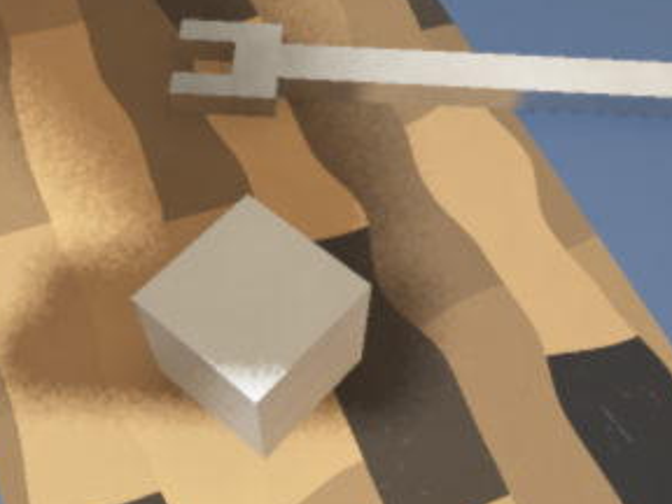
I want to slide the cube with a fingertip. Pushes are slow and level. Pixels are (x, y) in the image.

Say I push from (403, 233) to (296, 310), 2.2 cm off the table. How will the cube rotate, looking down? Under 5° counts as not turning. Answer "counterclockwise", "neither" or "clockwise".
neither
